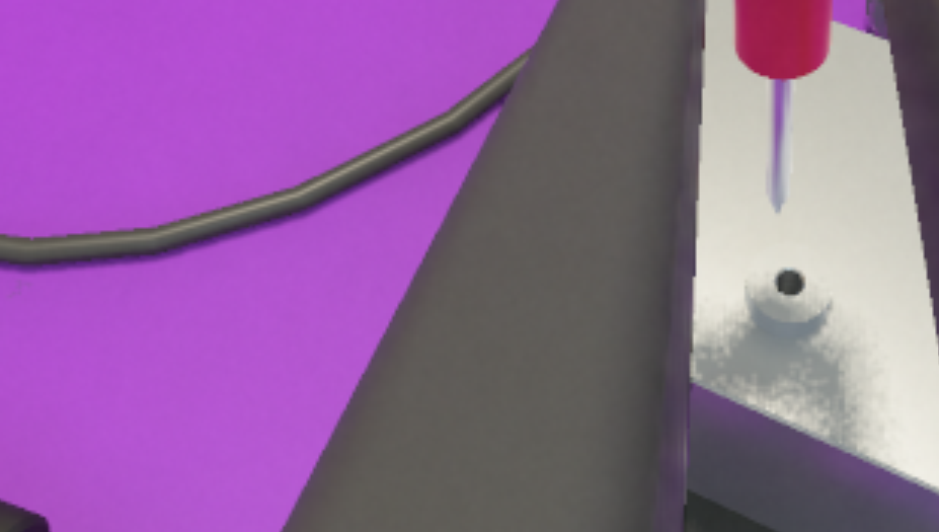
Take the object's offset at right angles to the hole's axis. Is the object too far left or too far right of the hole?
left
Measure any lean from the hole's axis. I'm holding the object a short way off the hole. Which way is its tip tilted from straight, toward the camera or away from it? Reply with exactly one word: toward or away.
toward
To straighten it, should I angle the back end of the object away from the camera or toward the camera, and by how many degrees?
Toward the camera, 3 degrees
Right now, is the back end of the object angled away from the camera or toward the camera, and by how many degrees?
Away from the camera, 3 degrees
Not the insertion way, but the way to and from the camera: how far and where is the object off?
0.7 mm too close to the camera
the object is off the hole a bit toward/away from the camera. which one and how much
toward, 0.7 mm
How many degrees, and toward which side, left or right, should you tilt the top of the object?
4 degrees, right
